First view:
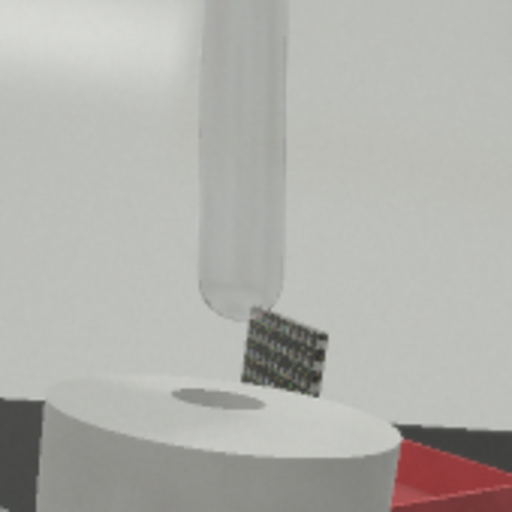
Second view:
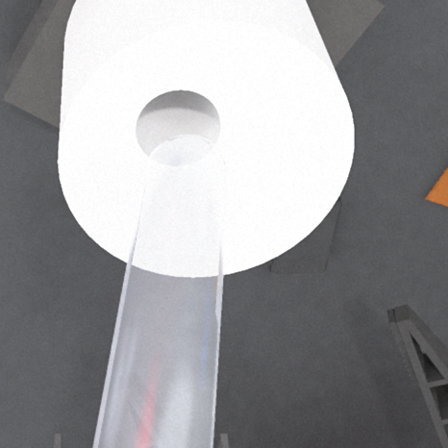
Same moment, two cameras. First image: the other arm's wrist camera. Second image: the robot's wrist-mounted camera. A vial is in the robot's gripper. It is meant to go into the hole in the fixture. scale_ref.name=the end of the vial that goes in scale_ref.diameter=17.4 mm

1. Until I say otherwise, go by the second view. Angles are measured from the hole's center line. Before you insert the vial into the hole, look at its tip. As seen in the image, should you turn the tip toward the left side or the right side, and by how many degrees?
The left side, 8 degrees
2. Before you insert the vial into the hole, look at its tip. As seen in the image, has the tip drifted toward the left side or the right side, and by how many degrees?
The right side, 8 degrees
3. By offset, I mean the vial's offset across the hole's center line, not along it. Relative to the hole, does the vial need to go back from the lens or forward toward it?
Back from the lens, 2.6 mm.
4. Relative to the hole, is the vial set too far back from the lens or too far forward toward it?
Too far forward toward the lens, 2.6 mm.
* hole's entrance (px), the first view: (218, 399)
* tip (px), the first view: (240, 320)
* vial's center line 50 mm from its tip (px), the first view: (243, 73)
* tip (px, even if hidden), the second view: (188, 156)
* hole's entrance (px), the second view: (178, 129)
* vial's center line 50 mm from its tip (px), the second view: (169, 310)
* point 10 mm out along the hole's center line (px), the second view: (181, 152)
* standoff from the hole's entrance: 16.1 mm
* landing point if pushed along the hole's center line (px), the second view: (183, 117)
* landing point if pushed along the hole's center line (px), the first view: (230, 398)
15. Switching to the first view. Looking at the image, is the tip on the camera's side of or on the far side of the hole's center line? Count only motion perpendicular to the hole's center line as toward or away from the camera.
far side
